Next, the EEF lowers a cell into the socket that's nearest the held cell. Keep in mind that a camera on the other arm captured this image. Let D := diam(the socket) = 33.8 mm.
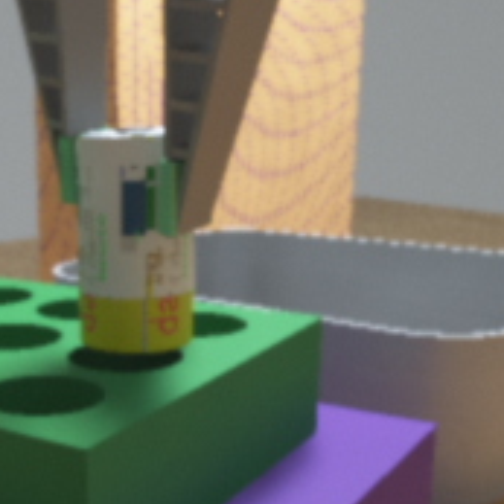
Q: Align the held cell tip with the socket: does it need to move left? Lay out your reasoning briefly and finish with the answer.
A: Bottom at (135,339), socket at (124,355)
Gap along the axis ≈ 3.0 mm
Pushed straight in, it lands at (135,349)
Its miss has a component of 11.1 px right
Scale that way ≈ 3.44 px/mm
Offset = 11.1 / 3.44 = 3.2 mm
So: Yes
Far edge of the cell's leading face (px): (135,326)
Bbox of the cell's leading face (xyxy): [80, 326, 192, 353]
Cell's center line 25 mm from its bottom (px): (135,257)
